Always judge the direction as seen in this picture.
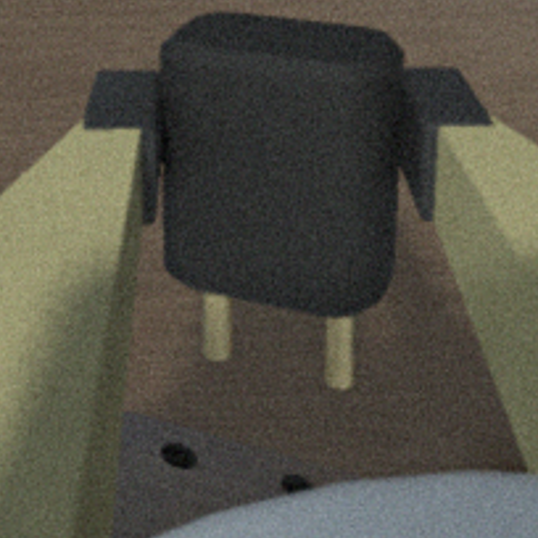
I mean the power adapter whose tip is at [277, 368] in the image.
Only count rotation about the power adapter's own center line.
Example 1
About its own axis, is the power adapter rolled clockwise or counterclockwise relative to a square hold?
Clockwise
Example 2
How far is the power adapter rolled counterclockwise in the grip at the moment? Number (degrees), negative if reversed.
-22
